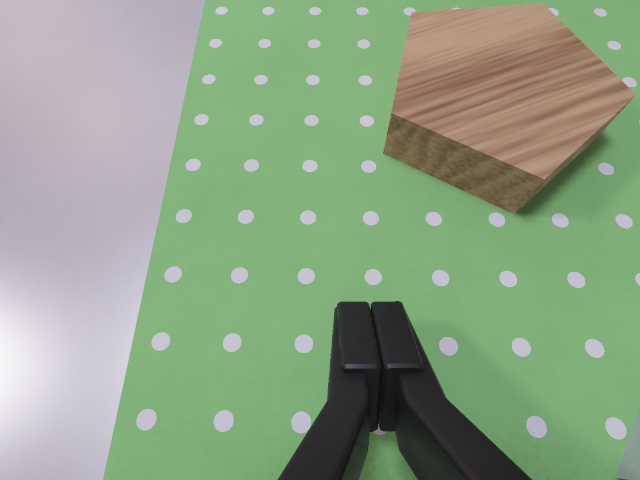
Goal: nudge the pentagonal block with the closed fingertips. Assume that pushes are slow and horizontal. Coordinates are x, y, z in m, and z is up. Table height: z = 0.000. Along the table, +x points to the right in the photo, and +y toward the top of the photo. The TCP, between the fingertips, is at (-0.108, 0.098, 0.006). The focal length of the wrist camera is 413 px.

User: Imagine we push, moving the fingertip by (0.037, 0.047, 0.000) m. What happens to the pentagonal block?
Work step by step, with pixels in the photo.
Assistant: The push goes from (368, 330) to (499, 154).
In the photo, it goes mostly up.
The center of mass is at (492, 97). Projected to the push's height, it's at (489, 103).
The push's line passes right of the center of mass.
Pushing up, right of the center of mass, turns it counterclockwise.
Answer: It slides, and turns counterclockwise by about 15° (seen from above).

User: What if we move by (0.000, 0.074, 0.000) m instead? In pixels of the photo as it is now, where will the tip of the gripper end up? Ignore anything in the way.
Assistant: (355, 82)

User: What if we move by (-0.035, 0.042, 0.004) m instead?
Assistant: (221, 162)
